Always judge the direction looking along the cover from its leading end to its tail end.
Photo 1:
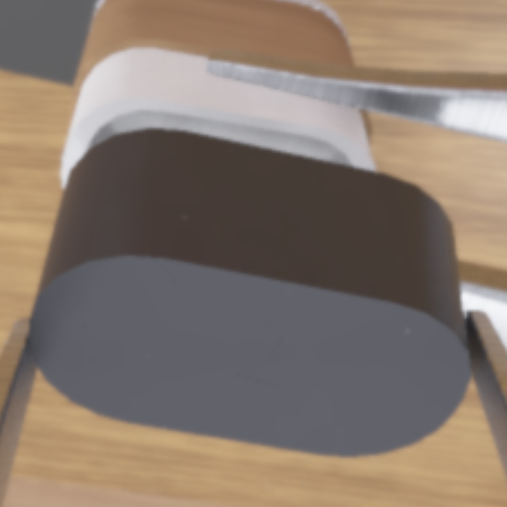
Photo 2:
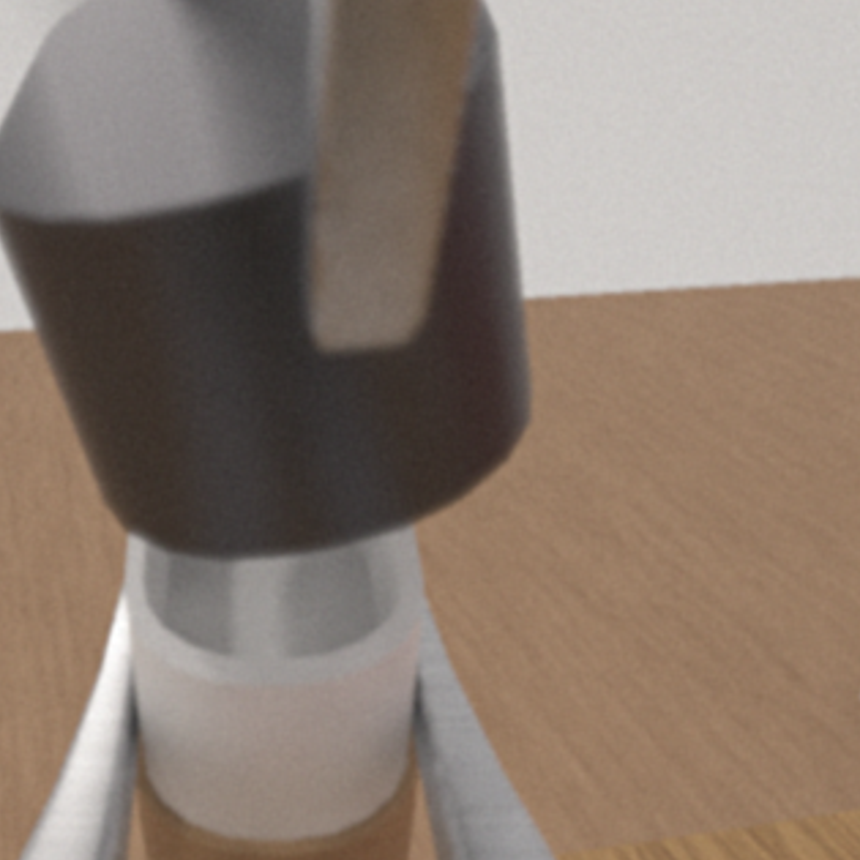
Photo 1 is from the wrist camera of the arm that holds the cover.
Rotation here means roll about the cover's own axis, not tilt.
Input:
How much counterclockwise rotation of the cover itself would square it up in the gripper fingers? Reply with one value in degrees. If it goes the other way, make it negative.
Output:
-13

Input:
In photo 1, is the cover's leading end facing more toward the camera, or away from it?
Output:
Away
